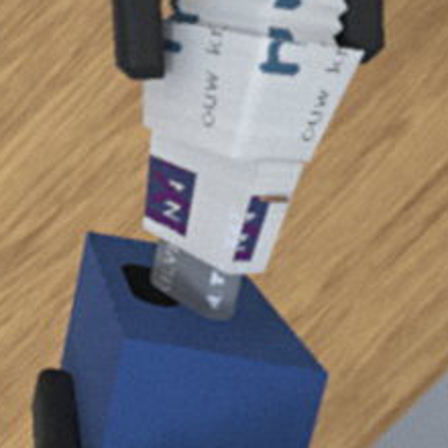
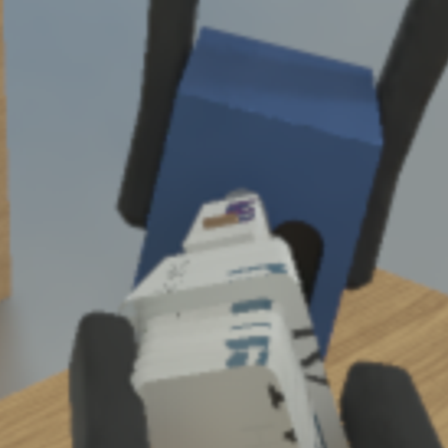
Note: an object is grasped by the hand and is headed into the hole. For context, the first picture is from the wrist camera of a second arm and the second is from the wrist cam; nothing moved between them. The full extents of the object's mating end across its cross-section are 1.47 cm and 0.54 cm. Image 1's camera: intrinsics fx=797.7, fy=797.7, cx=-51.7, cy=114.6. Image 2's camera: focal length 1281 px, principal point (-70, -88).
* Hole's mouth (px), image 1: (148, 284)
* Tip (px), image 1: (189, 298)
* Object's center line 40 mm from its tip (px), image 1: (247, 29)
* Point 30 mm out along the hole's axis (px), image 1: (190, 91)
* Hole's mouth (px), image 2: (287, 278)
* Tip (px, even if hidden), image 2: (253, 241)
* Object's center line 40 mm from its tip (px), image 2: (236, 403)
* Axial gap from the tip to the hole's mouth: 0.2 mm
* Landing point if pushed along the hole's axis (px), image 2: (253, 240)
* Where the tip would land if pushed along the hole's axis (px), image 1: (189, 300)
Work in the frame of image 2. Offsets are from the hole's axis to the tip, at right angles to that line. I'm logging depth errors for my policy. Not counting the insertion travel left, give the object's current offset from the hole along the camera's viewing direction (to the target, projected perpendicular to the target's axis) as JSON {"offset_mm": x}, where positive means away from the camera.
{"offset_mm": -4.4}
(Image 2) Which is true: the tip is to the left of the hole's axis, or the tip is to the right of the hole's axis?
Left
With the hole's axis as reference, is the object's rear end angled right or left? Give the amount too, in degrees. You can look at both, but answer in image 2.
Right, 1 deg
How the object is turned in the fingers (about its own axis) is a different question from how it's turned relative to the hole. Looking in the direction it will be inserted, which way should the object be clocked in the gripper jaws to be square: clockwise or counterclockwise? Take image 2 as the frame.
Clockwise
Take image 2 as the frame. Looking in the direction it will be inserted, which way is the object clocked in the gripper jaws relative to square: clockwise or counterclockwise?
Counterclockwise
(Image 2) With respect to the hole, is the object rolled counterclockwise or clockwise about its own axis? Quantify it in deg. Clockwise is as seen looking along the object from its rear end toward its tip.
Counterclockwise, 29 deg
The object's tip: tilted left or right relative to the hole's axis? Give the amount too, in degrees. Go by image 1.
Right, 1 deg
